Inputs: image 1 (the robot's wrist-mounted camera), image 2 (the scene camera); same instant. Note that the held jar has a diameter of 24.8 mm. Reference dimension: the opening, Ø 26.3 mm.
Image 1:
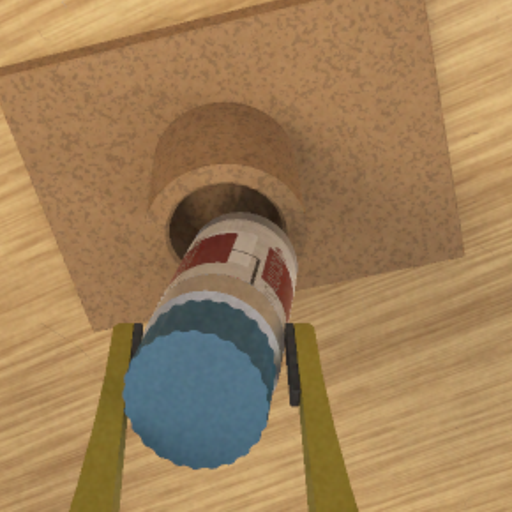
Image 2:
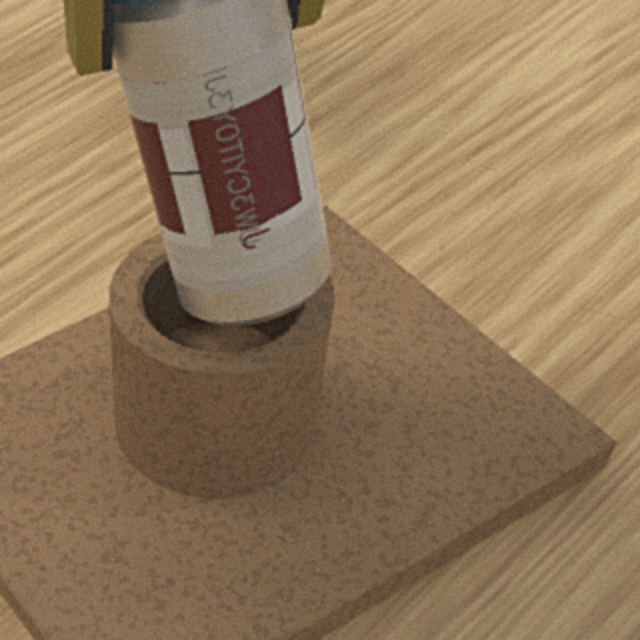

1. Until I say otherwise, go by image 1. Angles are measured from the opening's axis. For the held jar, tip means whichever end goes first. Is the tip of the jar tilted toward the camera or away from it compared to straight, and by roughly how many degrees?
Away from the camera, 17°
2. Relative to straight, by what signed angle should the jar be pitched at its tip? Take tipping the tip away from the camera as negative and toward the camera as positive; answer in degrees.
+17°
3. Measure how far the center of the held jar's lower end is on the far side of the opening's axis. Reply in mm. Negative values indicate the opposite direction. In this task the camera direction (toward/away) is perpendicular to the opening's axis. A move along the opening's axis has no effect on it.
5
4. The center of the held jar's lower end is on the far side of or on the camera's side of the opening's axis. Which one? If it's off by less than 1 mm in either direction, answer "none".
far side
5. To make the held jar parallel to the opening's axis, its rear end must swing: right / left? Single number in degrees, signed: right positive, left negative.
9
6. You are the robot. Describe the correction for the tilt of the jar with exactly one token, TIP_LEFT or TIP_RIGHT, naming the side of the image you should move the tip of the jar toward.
TIP_LEFT
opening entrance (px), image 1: x=226, y=234
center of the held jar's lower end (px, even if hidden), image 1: x=243, y=261
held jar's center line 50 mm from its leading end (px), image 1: x=206, y=367
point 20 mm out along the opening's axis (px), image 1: x=227, y=290
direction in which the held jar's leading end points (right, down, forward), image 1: [0.16, -0.15, 0.98]
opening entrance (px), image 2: x=221, y=293
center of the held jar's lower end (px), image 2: x=256, y=289
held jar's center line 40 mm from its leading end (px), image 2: x=200, y=35
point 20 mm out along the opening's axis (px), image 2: x=226, y=189
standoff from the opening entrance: 3 mm
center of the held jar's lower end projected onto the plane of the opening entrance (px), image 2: x=255, y=306
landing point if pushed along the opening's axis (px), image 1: x=243, y=252
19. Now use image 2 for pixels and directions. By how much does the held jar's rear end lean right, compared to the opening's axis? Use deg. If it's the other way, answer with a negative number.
-15
